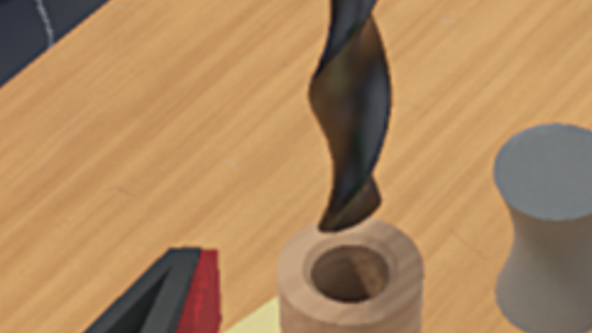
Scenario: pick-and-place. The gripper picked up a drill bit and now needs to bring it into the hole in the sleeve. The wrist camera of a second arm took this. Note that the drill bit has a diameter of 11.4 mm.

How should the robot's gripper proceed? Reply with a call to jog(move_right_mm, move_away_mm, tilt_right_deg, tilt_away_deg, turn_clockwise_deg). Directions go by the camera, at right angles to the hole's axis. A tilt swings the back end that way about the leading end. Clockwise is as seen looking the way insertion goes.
jog(0.0, 0.0, 0, 0, 0)
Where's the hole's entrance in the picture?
(350, 268)
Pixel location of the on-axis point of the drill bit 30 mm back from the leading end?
(349, 50)
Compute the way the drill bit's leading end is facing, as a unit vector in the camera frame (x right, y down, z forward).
[-0.03, 0.72, 0.69]
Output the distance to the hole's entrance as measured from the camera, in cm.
24.1 cm
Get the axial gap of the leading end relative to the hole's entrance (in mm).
11.5 mm
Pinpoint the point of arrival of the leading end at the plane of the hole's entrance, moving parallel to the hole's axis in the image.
(350, 268)
